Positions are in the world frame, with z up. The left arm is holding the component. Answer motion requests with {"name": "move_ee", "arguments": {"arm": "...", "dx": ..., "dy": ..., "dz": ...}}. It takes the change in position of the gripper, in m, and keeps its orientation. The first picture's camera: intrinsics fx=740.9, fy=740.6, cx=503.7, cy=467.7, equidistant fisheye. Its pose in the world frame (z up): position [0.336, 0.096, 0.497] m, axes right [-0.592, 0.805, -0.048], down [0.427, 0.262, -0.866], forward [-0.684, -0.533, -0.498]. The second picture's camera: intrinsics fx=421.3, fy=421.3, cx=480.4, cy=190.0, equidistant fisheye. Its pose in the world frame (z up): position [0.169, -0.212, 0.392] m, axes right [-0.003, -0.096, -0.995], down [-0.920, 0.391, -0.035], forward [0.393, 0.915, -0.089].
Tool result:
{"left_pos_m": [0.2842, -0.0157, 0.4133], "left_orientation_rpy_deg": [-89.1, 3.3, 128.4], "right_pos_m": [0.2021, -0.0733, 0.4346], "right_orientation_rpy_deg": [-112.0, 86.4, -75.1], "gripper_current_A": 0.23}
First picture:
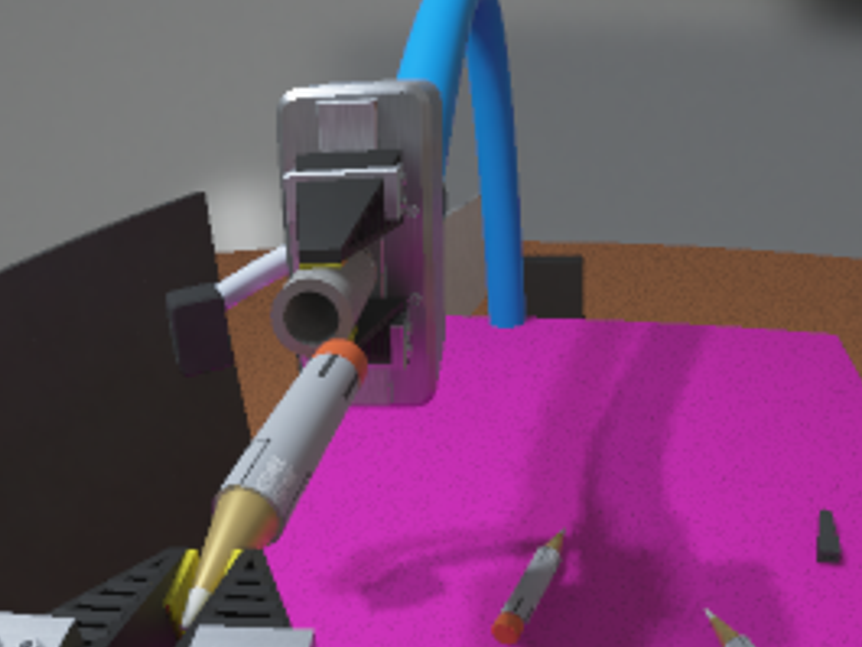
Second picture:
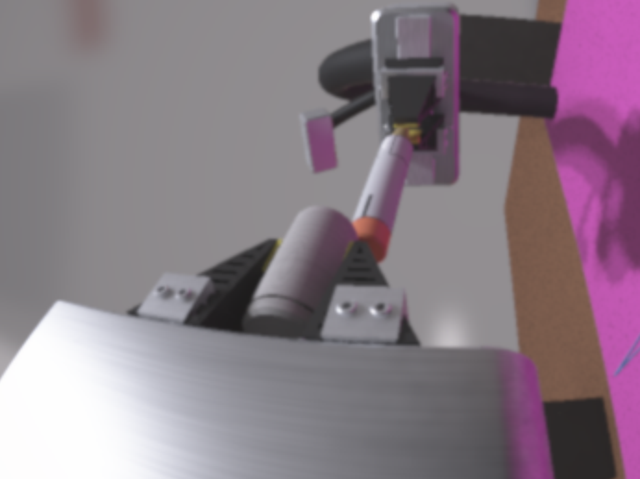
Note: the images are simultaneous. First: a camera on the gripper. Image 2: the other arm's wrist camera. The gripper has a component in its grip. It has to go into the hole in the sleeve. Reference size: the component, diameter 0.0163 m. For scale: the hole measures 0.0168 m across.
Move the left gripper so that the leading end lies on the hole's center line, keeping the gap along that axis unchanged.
{"name": "move_ee", "arguments": {"arm": "left", "dx": 0.0048, "dy": -0.0058, "dz": 0.0140}}
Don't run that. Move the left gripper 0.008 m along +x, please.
{"name": "move_ee", "arguments": {"arm": "left", "dx": 0.0080, "dy": 0.0000, "dz": 0.0000}}
